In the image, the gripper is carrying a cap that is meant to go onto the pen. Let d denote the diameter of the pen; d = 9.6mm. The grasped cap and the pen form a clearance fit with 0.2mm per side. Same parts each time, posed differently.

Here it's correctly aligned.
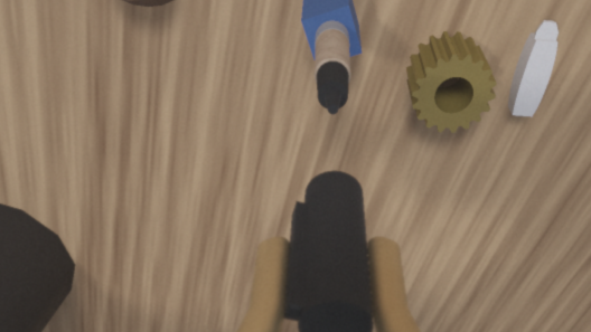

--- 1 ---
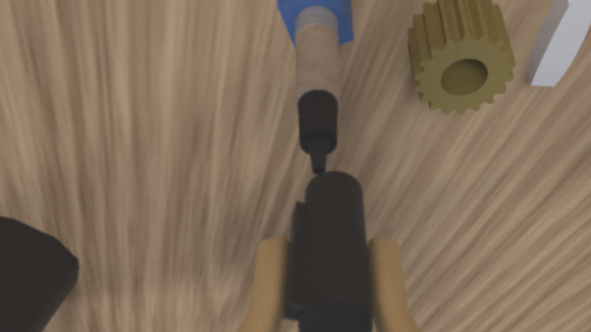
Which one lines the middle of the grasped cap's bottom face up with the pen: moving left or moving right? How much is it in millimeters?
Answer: Left, 3.2 mm
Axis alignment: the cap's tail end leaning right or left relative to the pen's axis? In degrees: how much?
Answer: Left, 0.9°
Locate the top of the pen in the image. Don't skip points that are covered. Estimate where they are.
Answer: (318, 170)
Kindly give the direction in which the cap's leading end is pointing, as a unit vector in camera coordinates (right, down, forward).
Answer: [0.00, -0.68, 0.74]

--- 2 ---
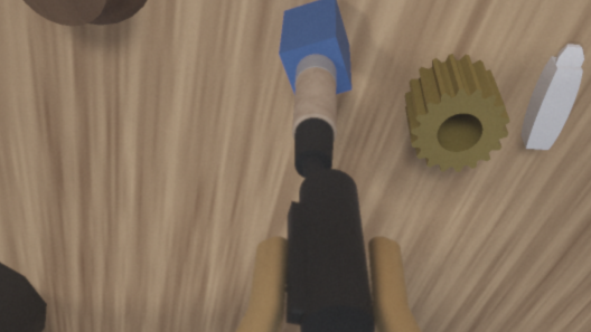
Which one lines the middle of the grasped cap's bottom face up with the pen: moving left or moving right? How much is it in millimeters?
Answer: Left, 3.4 mm
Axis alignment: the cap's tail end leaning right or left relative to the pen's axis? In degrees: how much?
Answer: Right, 2.4°
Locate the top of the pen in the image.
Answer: (312, 187)
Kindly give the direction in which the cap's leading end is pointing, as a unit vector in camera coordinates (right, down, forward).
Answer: [-0.04, -0.70, 0.71]

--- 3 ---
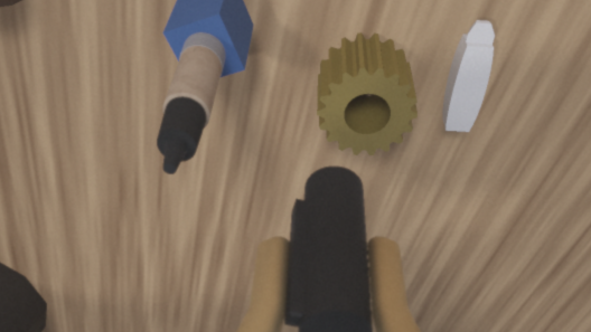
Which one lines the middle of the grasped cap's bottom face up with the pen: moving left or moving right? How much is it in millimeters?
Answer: Left, 34.9 mm
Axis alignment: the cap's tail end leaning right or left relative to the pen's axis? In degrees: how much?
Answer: 0.0°
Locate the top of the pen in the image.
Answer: (169, 169)
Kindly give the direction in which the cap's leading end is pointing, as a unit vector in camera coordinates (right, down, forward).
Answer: [0.00, -0.74, 0.68]

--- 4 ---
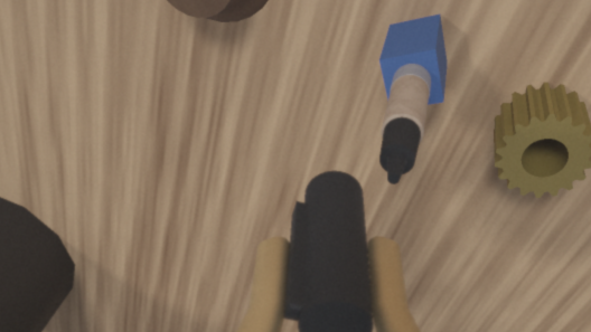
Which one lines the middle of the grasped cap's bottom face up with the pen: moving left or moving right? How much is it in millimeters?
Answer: Right, 12.2 mm
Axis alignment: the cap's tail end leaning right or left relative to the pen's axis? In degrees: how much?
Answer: Right, 10.5°
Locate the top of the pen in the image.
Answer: (393, 179)
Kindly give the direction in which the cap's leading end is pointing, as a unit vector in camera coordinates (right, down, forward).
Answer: [0.00, -0.68, 0.74]

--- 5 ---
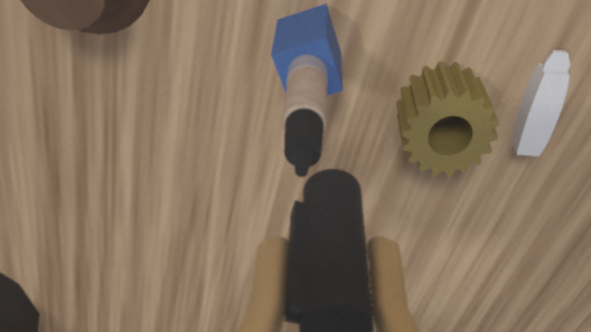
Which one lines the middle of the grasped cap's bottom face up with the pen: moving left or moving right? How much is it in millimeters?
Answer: Left, 6.9 mm
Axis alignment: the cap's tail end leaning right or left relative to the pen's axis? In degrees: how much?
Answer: Right, 0.9°
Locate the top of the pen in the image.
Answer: (301, 171)
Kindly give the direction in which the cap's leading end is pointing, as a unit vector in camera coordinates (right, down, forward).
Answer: [-0.01, -0.70, 0.71]

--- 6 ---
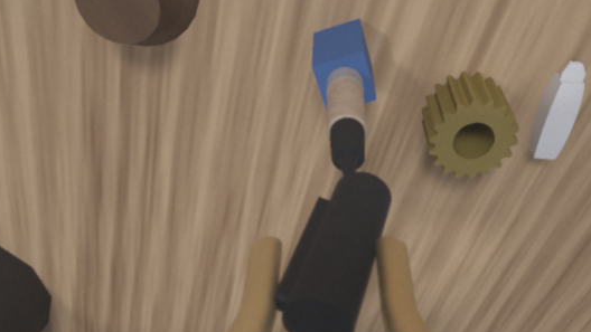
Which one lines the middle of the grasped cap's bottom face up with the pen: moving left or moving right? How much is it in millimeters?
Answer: Left, 2.9 mm
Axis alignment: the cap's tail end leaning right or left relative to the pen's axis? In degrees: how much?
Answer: Left, 14.1°
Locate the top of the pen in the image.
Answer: (349, 175)
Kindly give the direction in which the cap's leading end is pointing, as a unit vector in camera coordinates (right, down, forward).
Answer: [0.24, -0.66, 0.71]

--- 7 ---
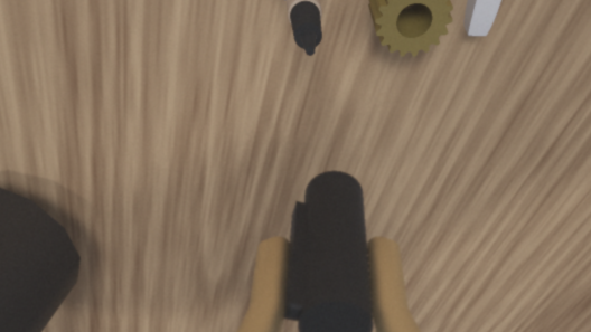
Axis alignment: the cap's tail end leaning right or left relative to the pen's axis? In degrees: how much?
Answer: Left, 4.6°
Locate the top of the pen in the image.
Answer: (310, 51)
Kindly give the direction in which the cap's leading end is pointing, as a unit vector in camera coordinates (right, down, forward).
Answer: [0.00, -0.68, 0.74]
